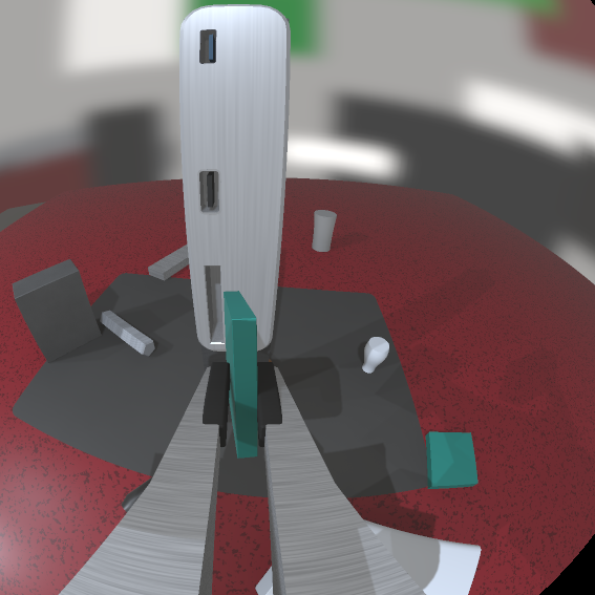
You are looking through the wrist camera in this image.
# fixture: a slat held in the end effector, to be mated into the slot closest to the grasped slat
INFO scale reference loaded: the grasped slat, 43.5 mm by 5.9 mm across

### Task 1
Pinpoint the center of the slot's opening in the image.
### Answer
(214, 309)

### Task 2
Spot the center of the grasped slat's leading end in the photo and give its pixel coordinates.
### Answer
(233, 345)

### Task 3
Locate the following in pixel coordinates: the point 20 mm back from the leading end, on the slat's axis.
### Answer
(238, 365)

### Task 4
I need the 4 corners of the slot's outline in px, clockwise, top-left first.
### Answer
(204, 266), (220, 266), (223, 343), (210, 343)

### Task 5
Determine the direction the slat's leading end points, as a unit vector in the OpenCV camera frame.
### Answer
[-0.11, -0.08, 0.99]

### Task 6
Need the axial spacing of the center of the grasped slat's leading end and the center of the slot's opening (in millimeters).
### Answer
20.0

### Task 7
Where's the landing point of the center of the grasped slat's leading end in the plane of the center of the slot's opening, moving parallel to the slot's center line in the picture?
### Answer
(234, 313)

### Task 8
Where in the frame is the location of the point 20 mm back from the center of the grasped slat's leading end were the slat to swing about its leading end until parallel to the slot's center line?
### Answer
(231, 386)

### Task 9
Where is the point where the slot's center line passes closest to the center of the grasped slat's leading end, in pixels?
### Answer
(210, 340)

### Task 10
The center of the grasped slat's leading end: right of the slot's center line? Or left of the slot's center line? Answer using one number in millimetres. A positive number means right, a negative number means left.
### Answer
8.8

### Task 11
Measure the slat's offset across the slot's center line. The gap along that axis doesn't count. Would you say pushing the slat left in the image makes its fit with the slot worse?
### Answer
No

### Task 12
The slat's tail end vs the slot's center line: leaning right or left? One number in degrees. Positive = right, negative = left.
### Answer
4

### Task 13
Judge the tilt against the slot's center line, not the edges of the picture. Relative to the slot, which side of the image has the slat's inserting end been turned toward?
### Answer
Left

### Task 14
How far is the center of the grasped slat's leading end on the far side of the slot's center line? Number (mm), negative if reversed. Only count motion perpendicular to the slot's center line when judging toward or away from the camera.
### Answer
1.4

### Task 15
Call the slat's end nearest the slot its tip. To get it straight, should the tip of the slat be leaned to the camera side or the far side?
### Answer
Lean it 26° to the camera side.

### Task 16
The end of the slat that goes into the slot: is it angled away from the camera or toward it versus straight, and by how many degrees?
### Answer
Away from the camera, 26°
